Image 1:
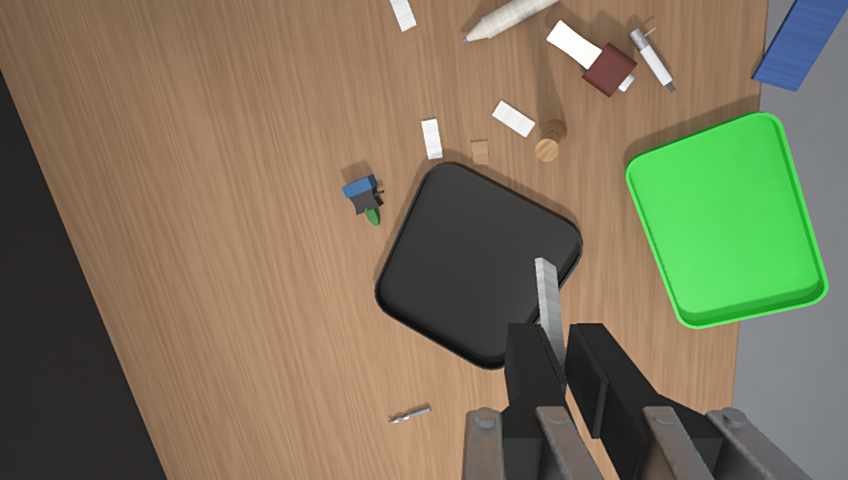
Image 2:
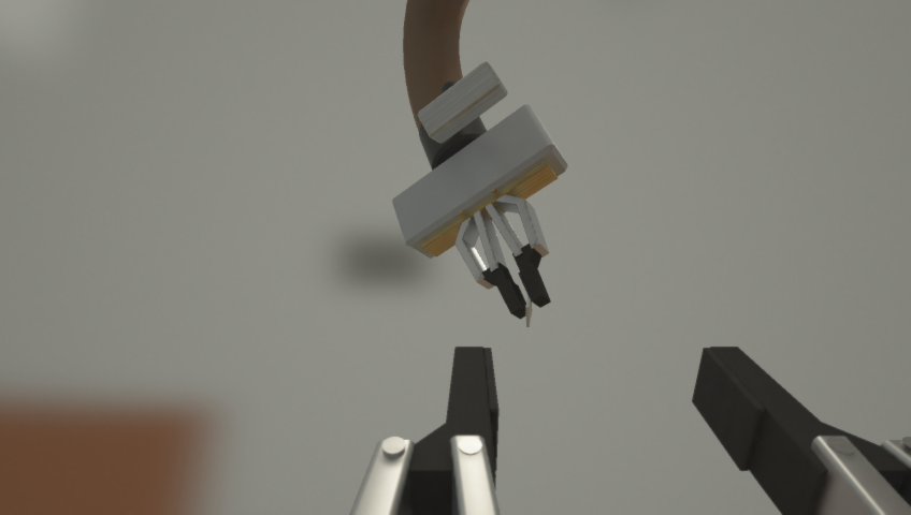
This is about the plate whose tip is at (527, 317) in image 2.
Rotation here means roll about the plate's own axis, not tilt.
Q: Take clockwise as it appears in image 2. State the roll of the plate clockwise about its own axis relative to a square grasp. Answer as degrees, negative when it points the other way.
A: 31.1

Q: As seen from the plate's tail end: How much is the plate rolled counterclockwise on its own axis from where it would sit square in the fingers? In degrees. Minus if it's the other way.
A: 31.1

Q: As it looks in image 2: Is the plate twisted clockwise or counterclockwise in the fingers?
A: Clockwise
